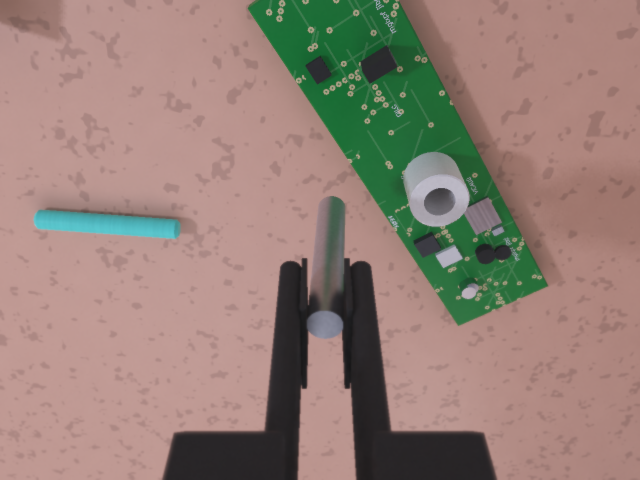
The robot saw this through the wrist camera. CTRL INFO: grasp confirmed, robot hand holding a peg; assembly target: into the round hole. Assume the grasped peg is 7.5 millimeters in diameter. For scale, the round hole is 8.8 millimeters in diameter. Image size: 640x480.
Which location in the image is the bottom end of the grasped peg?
(331, 208)
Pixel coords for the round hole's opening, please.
(439, 201)
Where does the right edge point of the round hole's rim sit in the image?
(455, 198)
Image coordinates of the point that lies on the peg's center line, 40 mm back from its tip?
(326, 301)
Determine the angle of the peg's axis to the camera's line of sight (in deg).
29.7°
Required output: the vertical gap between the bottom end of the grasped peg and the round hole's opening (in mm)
5 mm
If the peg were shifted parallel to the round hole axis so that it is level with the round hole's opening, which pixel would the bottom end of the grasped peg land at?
(331, 199)
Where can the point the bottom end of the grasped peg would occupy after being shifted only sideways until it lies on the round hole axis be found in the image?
(442, 210)
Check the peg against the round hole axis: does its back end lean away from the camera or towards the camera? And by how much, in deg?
Towards, 0.7°
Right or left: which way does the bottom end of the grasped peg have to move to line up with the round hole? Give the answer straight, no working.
Right
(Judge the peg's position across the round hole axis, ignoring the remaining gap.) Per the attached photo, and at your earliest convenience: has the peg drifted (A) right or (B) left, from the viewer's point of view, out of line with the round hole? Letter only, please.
B
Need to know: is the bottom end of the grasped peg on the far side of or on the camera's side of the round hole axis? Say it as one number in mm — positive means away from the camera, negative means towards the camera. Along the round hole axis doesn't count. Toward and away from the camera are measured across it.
-8
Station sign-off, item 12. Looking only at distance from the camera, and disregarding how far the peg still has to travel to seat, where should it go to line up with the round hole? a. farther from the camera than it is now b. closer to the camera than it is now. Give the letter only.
a
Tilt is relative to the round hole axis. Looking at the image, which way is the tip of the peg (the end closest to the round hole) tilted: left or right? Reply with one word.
right
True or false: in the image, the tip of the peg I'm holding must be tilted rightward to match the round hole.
False
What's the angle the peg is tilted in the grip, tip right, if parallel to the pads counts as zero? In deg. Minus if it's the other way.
2.7
